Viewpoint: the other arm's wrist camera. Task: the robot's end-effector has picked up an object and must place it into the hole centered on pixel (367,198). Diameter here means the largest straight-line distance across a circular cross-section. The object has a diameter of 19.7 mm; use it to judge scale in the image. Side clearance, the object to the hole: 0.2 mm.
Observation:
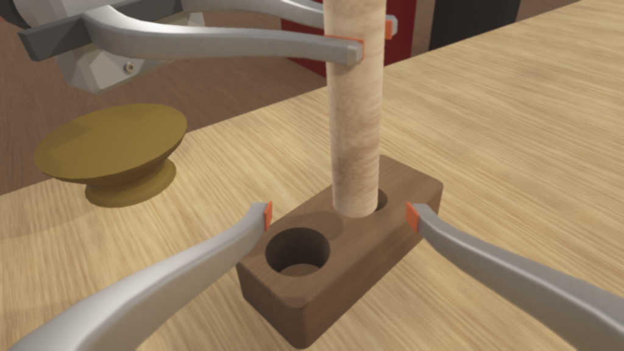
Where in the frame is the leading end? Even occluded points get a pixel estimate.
[355, 202]
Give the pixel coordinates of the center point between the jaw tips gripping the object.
[378, 39]
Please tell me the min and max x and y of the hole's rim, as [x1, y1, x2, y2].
[346, 185, 387, 212]
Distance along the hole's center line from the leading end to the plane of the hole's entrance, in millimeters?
10 mm
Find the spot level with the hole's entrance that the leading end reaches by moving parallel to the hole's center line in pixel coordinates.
[354, 219]
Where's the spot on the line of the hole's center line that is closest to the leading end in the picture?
[368, 182]
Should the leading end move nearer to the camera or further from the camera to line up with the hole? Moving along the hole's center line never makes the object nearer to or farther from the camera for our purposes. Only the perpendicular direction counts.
further
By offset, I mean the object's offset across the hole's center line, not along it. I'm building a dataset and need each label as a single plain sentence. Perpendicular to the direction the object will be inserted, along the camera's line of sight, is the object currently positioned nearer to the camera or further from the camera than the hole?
It is positioned nearer to the camera.
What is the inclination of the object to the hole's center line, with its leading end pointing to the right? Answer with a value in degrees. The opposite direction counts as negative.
+1
